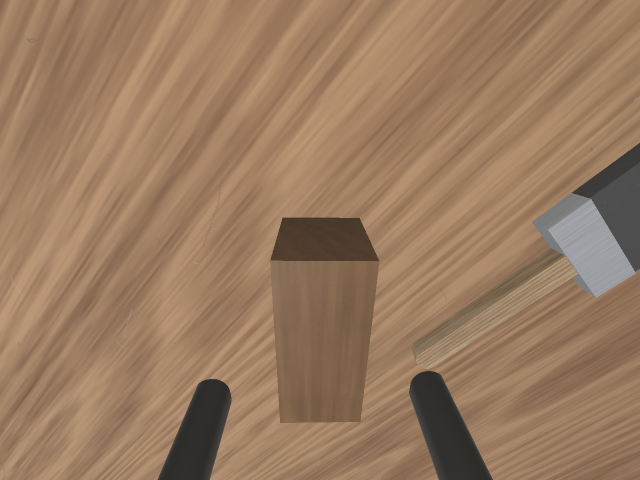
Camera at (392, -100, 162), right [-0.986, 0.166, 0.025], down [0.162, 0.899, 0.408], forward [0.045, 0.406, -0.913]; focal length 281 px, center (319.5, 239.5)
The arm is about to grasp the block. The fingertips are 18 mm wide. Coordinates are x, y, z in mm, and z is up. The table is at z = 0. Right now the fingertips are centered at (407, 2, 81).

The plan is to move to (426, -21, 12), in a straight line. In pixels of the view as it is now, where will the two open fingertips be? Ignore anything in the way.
(219, 266) and (340, 262)

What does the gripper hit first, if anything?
The block

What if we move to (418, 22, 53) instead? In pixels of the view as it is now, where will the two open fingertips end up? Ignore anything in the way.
(235, 373) and (372, 368)

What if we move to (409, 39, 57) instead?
(258, 398) and (393, 393)

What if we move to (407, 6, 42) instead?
(251, 330) and (385, 326)

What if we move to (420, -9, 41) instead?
(220, 311) and (358, 306)

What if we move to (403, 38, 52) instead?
(271, 386) and (402, 381)

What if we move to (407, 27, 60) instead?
(256, 388) and (398, 382)

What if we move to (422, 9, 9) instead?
(241, 303) and (352, 299)

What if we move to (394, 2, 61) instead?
(268, 350) and (422, 344)
